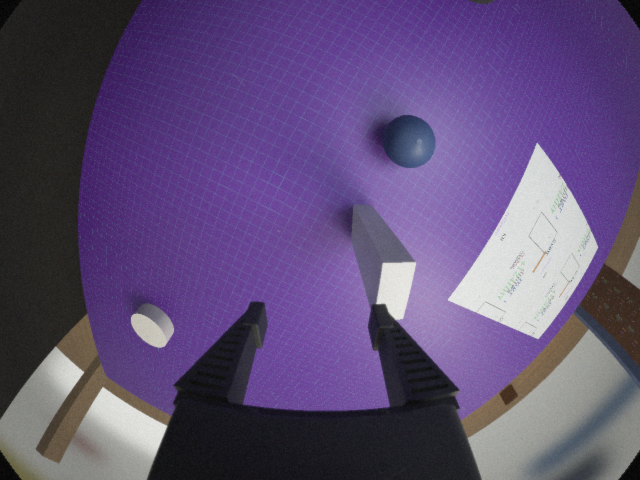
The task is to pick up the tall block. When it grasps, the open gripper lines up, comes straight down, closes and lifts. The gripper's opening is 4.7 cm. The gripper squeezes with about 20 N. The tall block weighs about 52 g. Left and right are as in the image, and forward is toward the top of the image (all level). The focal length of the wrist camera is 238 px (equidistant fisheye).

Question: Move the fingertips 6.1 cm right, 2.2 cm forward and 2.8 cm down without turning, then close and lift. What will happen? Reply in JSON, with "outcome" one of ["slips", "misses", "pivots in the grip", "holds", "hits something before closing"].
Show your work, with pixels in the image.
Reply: Open fingertips: [391, 246] and [464, 247]
Their height above the table: 8.6 cm
Way in: a finger hits the tall block at [386, 275].
Answer: {"outcome": "hits something before closing"}

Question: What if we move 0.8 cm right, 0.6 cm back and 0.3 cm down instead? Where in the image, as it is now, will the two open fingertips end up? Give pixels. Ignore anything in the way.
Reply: [285, 319] and [381, 320]

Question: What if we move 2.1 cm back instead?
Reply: [271, 344] and [364, 345]

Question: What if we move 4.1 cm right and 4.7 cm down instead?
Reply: [347, 265] and [417, 265]

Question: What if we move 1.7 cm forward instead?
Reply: [262, 283] and [373, 285]

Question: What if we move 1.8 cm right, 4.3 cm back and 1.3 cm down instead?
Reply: [309, 354] and [386, 352]

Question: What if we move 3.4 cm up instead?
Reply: [250, 373] and [383, 376]

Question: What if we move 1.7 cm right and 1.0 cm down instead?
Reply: [304, 302] and [398, 301]

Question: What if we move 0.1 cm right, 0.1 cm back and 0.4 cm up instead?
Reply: [267, 322] and [372, 324]
